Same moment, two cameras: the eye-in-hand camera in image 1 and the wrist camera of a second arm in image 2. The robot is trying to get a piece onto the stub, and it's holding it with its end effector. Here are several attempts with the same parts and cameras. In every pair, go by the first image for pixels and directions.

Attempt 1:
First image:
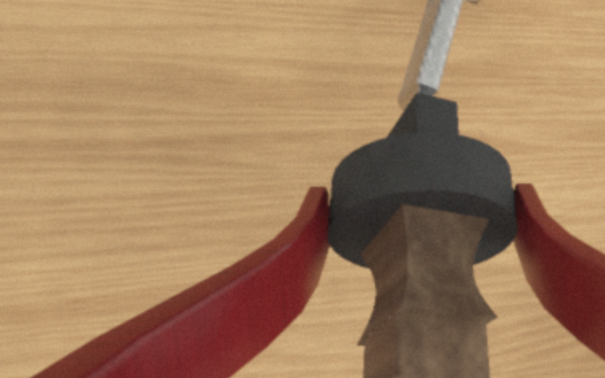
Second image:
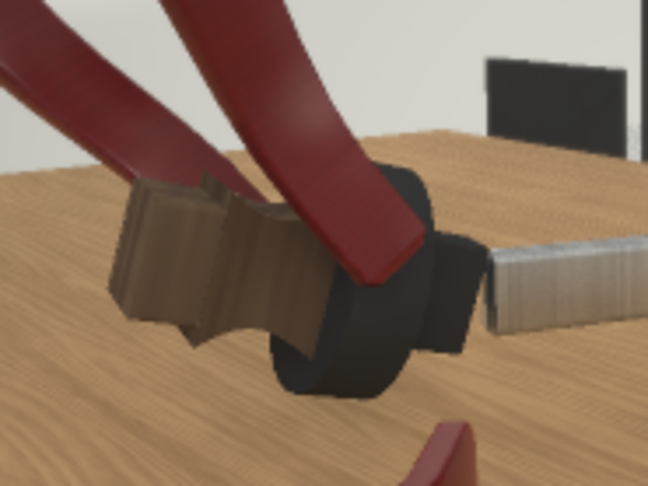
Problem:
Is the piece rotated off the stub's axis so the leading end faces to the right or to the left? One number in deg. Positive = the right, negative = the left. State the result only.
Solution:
-14

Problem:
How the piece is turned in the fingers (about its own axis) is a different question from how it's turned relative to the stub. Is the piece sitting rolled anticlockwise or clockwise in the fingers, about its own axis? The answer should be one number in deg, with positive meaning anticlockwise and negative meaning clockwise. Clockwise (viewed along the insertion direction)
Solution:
-23

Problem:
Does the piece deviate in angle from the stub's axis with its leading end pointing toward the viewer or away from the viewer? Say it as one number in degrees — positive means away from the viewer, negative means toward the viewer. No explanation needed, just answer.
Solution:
14

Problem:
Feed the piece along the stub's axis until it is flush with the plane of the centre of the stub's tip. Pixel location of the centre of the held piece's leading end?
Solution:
x=424, y=105

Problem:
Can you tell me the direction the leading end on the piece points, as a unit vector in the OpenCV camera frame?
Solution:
[-0.02, -0.80, 0.60]

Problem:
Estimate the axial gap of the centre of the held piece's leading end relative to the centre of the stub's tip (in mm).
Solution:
4.3 mm

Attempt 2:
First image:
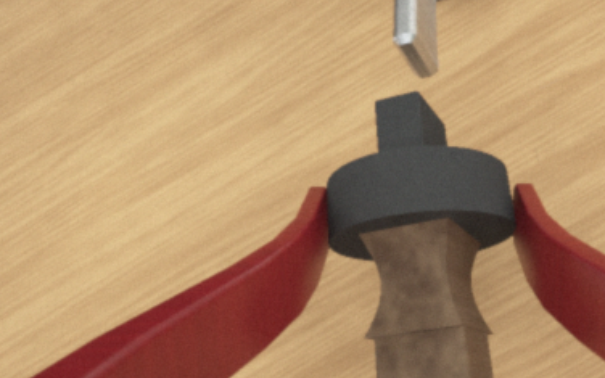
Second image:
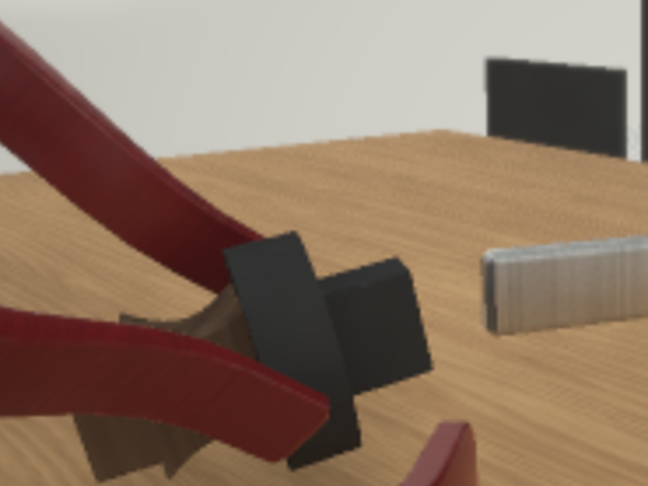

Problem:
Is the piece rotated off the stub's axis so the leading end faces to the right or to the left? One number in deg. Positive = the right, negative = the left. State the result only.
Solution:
-5

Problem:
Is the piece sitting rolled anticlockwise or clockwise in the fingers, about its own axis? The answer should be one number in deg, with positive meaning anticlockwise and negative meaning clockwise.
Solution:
18

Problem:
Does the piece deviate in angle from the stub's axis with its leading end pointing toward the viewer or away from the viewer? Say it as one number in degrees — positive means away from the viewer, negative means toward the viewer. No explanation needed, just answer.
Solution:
-10

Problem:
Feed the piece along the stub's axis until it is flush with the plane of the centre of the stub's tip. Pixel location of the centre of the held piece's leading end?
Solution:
x=411, y=71

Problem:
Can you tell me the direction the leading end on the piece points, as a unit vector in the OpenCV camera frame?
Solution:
[-0.10, -0.89, 0.45]

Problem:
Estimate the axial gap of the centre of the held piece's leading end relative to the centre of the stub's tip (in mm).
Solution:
12.8 mm

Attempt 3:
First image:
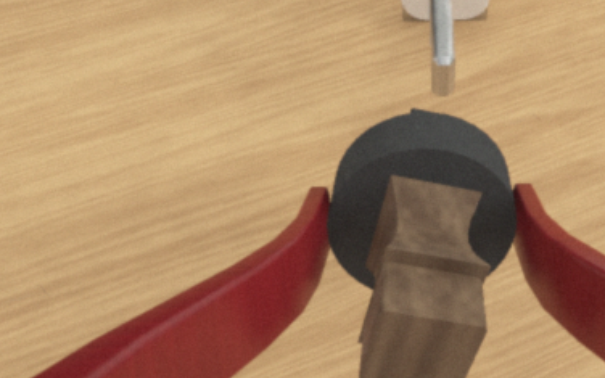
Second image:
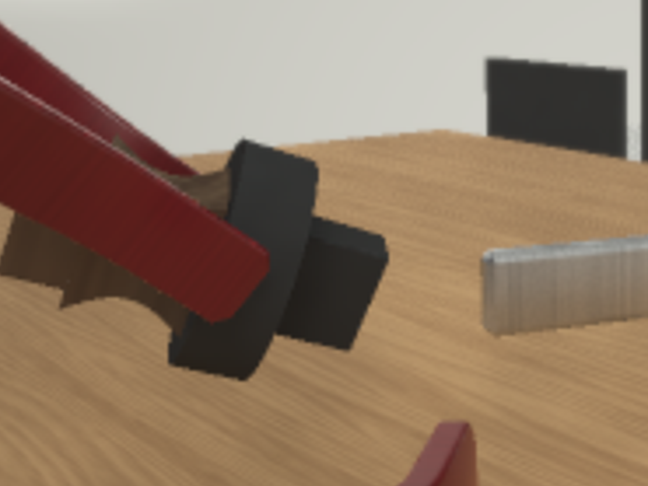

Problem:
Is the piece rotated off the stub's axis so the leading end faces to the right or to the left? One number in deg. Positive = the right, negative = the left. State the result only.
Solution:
0

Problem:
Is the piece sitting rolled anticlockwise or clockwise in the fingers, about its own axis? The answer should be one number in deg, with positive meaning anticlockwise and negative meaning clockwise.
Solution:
-14

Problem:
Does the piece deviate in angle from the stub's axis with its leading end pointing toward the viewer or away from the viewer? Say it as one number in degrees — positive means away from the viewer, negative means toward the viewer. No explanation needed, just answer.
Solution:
22

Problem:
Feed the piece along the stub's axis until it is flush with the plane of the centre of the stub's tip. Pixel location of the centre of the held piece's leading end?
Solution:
x=420, y=79

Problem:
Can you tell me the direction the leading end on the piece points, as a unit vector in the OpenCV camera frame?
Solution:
[0.00, -0.52, 0.85]

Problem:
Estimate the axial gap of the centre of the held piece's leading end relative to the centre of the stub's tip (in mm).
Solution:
21.3 mm

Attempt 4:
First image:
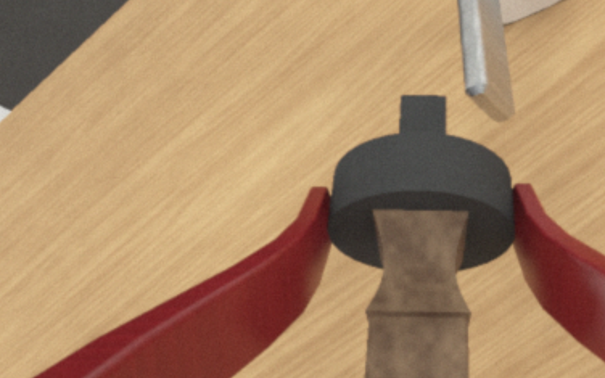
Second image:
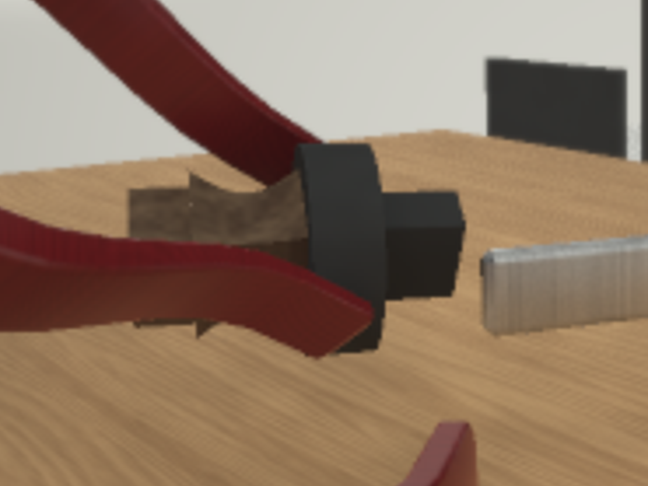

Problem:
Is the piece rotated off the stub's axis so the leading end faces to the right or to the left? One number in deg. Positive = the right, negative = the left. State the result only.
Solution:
3

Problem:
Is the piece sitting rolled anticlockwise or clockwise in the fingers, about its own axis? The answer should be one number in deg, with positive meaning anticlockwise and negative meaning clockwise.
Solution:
0

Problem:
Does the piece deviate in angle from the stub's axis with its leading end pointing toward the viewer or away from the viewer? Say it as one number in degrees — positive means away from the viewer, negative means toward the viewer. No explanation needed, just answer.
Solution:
1

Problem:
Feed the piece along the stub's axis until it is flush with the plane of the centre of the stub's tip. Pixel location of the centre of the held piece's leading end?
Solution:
x=423, y=115

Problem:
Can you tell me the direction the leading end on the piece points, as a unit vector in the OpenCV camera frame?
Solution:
[0.02, -0.80, 0.59]

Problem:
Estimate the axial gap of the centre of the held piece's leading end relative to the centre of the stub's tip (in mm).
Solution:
1.5 mm

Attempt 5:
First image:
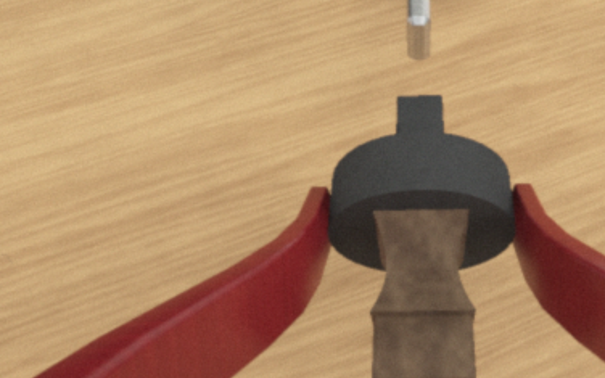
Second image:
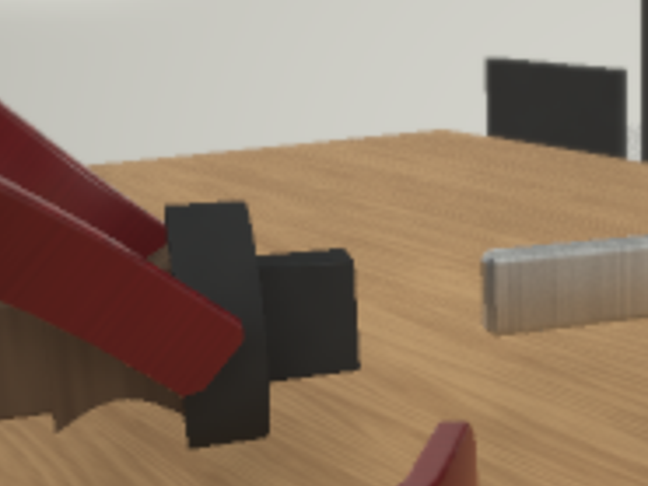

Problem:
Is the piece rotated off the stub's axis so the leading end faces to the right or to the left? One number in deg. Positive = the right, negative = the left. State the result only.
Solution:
0

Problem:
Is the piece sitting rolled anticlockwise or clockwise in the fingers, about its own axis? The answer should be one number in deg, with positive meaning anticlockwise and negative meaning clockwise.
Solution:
0

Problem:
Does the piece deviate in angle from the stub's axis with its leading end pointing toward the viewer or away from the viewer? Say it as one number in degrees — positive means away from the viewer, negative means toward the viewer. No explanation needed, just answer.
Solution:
0

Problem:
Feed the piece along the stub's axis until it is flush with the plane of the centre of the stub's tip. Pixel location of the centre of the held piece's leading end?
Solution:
x=418, y=43

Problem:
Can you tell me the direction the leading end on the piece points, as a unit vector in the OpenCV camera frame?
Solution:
[-0.02, -0.80, 0.60]

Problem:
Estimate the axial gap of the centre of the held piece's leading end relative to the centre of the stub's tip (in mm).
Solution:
25.3 mm

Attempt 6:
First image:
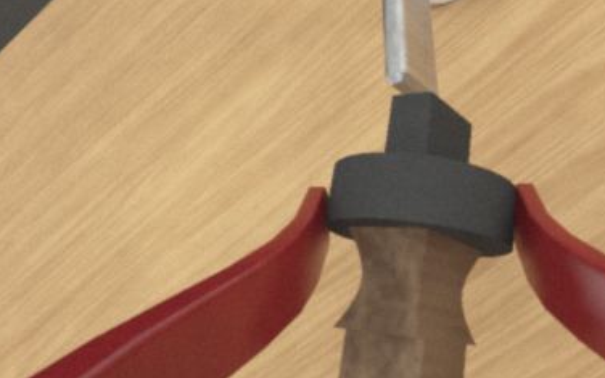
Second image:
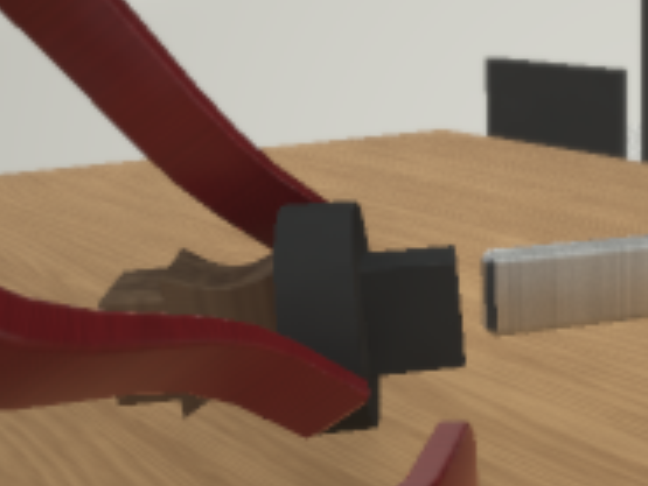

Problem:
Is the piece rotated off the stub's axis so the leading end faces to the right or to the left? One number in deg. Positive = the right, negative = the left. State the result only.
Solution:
11

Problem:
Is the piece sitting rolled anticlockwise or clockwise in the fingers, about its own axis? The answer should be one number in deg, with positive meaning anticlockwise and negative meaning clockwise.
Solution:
29

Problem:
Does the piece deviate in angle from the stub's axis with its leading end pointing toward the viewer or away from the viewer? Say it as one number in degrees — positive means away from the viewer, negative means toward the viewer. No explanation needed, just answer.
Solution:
-10

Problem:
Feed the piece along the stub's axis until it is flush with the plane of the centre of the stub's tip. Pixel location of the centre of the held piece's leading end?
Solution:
x=432, y=88

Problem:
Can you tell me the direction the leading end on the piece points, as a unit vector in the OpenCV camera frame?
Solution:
[0.11, -0.92, 0.38]

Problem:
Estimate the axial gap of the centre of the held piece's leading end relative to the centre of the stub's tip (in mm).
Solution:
6.0 mm
